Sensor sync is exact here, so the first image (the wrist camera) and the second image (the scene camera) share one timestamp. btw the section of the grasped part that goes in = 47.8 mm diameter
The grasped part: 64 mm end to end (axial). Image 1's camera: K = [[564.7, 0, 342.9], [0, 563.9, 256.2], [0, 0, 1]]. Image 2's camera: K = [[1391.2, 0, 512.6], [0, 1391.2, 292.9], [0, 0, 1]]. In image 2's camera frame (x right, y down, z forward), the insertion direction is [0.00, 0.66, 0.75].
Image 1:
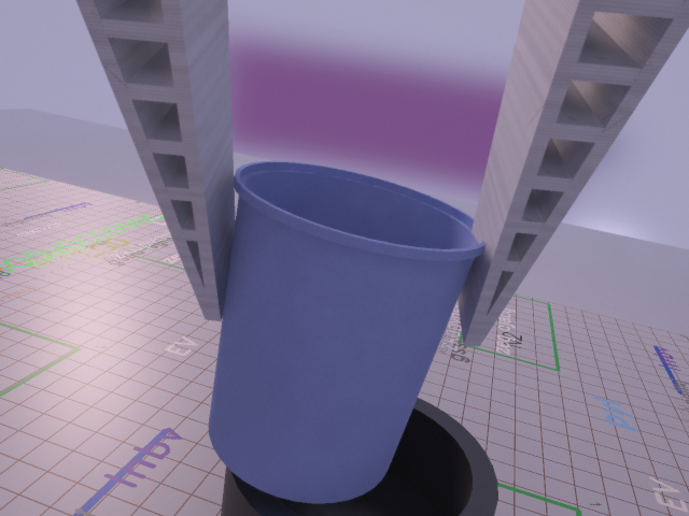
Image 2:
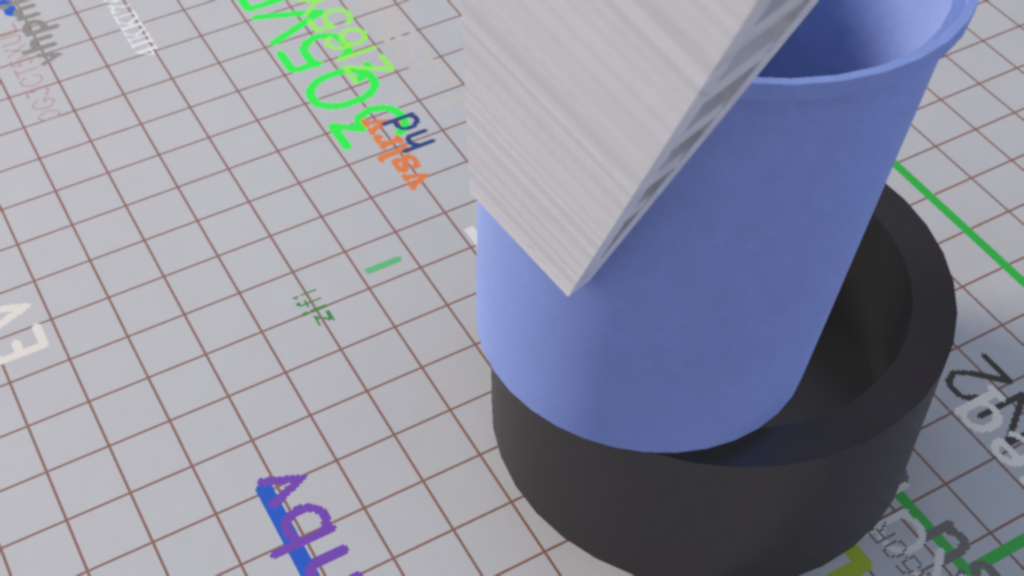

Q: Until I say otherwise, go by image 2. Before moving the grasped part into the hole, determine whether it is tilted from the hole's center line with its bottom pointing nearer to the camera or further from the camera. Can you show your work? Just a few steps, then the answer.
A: Bottom at (641, 320)
20 mm back along its center line: (663, 218)
If it were straight, that would be at (652, 222)
The difference has a component of 6.5 px further from the camera
At about 5.33 px/mm, that's 6.5 / 5.33 = 1.2 mm
Its rear end leans asin(1.2 / 20) = 3° that way, so its bottom points nearer to the camera
Final answer: Nearer

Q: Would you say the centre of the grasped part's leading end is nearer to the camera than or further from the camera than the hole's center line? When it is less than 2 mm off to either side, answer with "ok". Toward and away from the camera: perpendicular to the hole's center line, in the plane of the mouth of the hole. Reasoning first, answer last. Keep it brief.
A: Image 2: bottom at (641, 320), hole at (721, 275)
Image 1: bottom at (301, 432), hole at (363, 451)
Let g be the gap along the axis, d the offset away from image 2's camera, and s the offset to the right in image 2
s ≈ -10.5 mm
In image 2 it looks -8.3 mm out along the axis: 0.68 g + 0.73 d + 0.03 s = -8.3
In image 1 it looks -16.7 mm across the axis (right is positive): 0.74 d + 0.67 s = -16.7
Solving: g = 2.3 mm, d = -13.1 mm
Final answer: Nearer

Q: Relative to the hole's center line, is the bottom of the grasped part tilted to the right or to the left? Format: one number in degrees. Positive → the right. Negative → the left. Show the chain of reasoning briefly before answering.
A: Bottom at (641, 320)
20 mm back along its center line: (663, 218)
If it were straight, that would be at (652, 222)
The difference has a component of 9.5 px to the right
At about 7.53 px/mm, that's 9.5 / 7.53 = 1.3 mm
Its rear end leans asin(1.3 / 20) = 4° that way, so its bottom points to the left
Final answer: -4
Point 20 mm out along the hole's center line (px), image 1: (377, 385)
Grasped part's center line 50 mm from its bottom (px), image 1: (348, 257)
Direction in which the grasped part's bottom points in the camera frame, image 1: [-0.24, 0.91, 0.33]
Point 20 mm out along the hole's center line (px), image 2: (737, 178)
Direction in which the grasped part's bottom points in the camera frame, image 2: [-0.08, 0.70, 0.71]
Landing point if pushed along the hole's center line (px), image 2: (640, 330)
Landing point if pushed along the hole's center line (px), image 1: (300, 439)
